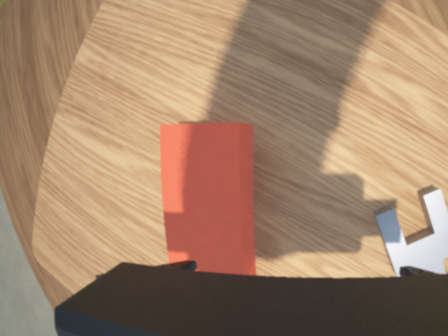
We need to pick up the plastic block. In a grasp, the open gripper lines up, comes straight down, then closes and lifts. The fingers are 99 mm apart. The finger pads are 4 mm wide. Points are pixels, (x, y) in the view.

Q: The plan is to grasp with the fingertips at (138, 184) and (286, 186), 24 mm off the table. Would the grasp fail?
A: No.
